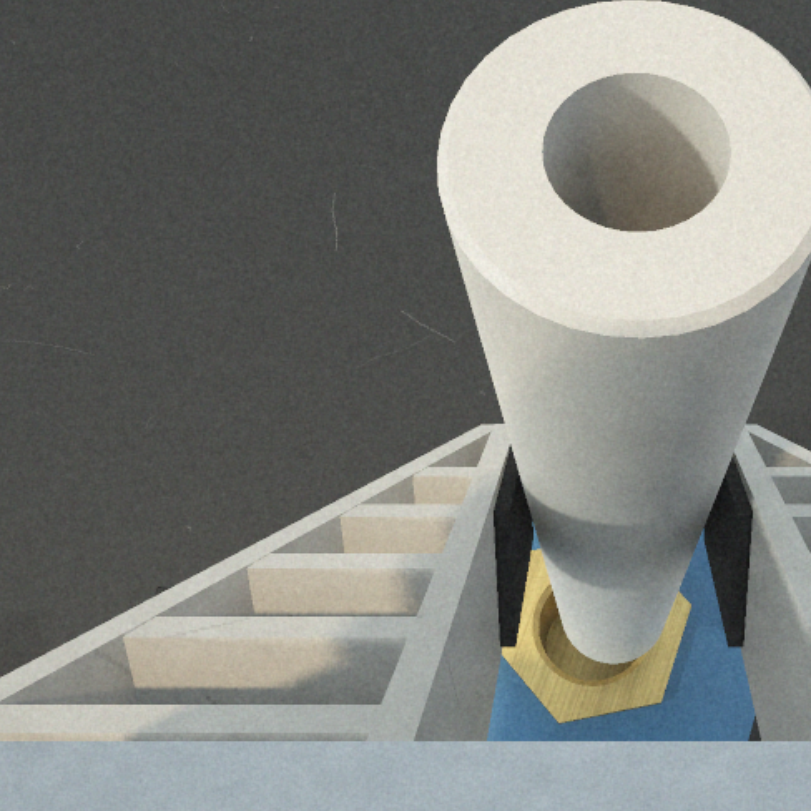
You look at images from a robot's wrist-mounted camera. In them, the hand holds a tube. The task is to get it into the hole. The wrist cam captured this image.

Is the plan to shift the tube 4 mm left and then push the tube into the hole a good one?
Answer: Not yet. Swing the tube's tail end 3° toward the top of the picture, pivoting on its bottom. Then make that move, and slide it straight in.
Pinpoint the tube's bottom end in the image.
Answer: (613, 610)
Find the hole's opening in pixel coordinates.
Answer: (593, 624)
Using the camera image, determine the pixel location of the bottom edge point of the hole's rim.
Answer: (592, 679)
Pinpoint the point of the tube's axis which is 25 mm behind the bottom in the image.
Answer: (614, 585)
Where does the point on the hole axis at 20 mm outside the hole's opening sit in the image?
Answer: (591, 602)
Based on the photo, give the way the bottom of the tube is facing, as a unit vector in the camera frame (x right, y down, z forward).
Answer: [0.00, 0.30, 0.95]
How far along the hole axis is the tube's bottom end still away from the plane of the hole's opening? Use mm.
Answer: Hard to tell from nearly end-on: about 9 to 29 mm. A look from the side would help.
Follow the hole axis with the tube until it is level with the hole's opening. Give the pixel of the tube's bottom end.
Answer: (612, 623)
